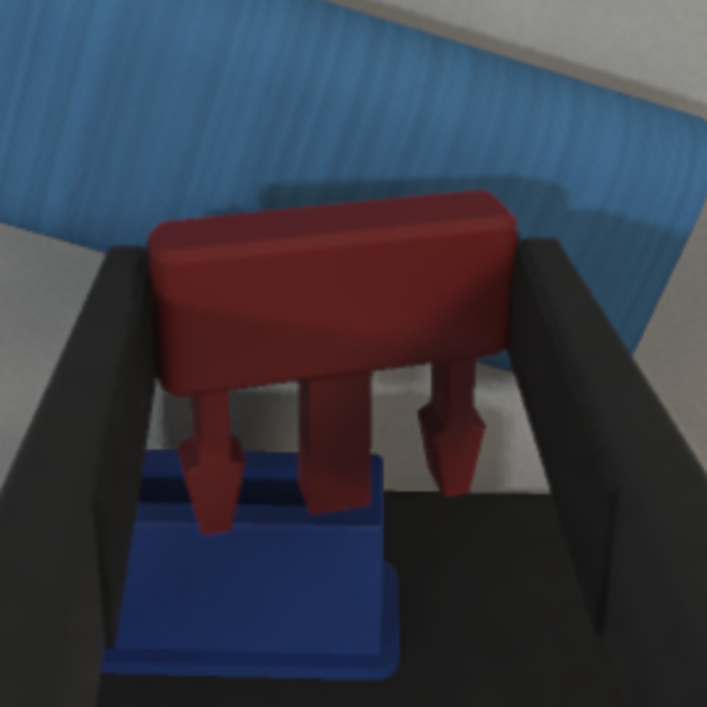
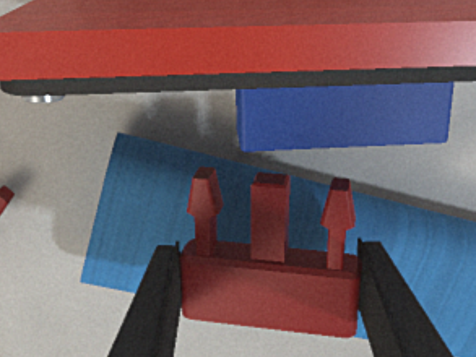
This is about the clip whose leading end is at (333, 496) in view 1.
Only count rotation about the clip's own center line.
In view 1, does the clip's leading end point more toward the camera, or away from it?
Away

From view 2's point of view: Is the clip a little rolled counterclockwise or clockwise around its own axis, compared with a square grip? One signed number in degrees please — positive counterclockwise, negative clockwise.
-12

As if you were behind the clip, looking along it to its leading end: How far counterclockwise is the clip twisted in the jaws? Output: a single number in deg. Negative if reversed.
12

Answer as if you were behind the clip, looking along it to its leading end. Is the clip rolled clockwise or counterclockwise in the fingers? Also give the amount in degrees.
Counterclockwise, 12°

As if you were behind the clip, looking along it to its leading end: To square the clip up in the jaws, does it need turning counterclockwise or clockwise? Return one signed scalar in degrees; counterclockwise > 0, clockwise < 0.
-12
